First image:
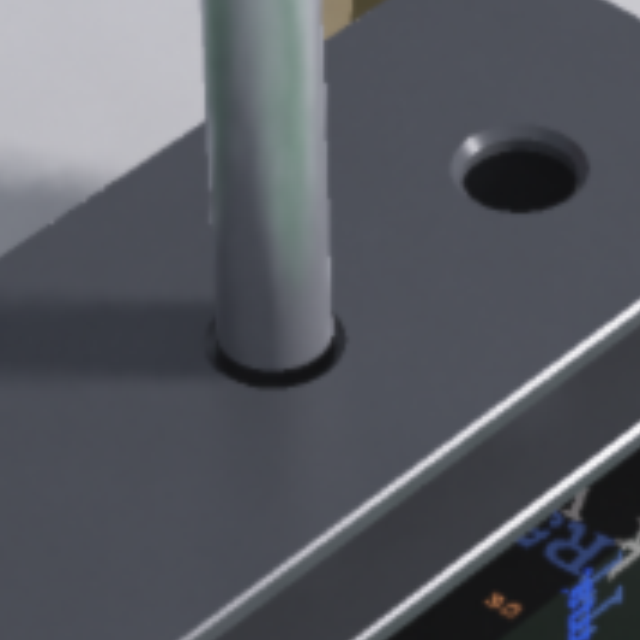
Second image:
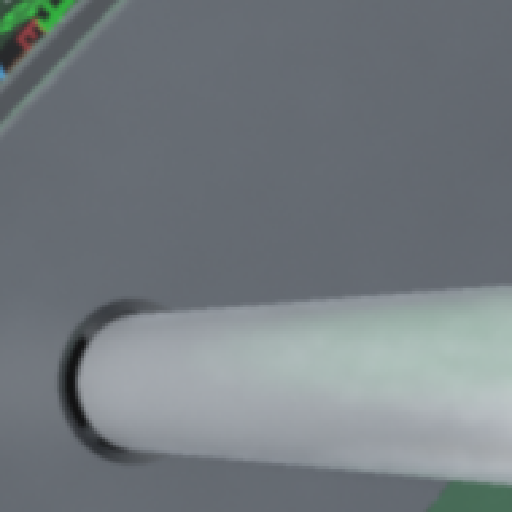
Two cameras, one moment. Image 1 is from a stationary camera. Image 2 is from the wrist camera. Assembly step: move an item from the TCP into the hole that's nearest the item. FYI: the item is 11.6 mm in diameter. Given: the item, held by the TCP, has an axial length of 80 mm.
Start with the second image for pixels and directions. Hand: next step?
It's lined up and straight, so slide it straight in.
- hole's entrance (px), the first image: (274, 340)
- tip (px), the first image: (274, 331)
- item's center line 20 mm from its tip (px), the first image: (268, 177)
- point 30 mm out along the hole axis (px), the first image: (265, 107)
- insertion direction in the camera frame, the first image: [0.05, 0.76, 0.65]
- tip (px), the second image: (140, 382)
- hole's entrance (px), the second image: (134, 382)
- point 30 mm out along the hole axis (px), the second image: (326, 382)
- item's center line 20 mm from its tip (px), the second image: (260, 383)
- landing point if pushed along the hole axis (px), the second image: (134, 382)
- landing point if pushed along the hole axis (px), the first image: (274, 340)

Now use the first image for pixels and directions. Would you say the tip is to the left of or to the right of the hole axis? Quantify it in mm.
0.0 mm
